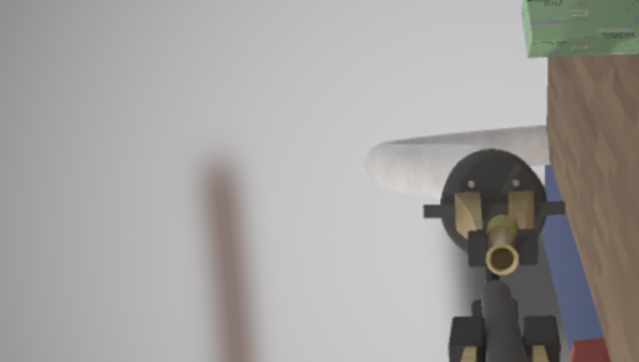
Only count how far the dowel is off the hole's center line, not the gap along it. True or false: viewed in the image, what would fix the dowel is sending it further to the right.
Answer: True
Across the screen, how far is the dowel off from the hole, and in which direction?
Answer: 3 mm to the left
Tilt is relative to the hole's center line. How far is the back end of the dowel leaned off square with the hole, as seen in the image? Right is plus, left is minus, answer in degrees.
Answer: 4°
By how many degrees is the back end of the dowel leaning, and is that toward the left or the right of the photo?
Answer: 4°, toward the right.
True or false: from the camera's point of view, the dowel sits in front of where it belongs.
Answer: True
